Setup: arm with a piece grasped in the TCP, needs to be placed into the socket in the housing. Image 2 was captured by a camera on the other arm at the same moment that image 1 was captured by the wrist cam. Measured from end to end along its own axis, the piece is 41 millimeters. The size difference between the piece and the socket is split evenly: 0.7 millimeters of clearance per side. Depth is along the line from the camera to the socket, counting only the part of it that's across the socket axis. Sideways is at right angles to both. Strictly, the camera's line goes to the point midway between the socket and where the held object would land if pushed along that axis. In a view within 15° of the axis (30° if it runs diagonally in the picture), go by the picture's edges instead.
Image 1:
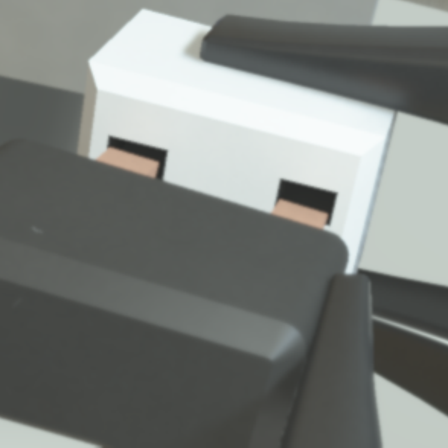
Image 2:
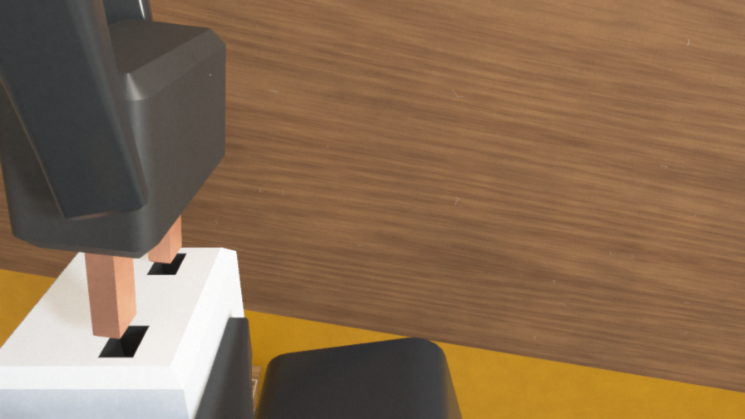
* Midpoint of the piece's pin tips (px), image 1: [217, 193]
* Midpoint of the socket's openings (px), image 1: [221, 181]
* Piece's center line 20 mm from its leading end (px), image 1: [158, 265]
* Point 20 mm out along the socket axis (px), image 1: [168, 268]
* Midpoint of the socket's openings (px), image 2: [147, 298]
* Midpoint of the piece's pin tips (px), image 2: [143, 287]
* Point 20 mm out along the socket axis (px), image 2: [125, 193]
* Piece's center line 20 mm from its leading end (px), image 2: [136, 178]
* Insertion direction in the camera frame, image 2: [0.00, 0.89, 0.46]
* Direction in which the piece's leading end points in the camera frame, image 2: [-0.11, 0.90, 0.42]
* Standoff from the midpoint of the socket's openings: 2.5 mm
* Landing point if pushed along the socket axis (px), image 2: [145, 299]
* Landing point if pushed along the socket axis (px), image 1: [222, 183]
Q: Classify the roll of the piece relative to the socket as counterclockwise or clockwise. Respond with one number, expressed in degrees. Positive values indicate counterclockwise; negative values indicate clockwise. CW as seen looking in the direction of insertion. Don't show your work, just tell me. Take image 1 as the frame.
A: -2
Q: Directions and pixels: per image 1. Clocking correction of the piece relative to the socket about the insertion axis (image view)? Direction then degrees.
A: CCW 2 deg
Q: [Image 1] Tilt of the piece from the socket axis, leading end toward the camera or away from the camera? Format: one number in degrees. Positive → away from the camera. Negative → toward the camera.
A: 5
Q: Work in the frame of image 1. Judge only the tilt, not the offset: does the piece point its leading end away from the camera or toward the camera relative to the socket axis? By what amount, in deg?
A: Away, 5°
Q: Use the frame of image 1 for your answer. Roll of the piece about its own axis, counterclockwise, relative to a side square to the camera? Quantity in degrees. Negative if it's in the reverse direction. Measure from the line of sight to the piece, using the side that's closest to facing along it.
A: 22
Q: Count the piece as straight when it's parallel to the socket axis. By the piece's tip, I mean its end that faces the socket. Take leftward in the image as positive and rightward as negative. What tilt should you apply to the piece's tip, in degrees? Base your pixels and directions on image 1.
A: 4°
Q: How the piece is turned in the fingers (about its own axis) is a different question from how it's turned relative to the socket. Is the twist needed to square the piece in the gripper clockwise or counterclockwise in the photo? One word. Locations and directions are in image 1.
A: counterclockwise
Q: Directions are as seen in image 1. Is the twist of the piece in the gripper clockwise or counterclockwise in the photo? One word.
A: clockwise
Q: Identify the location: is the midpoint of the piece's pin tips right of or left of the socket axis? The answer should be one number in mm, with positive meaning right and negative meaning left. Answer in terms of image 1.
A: 0.3
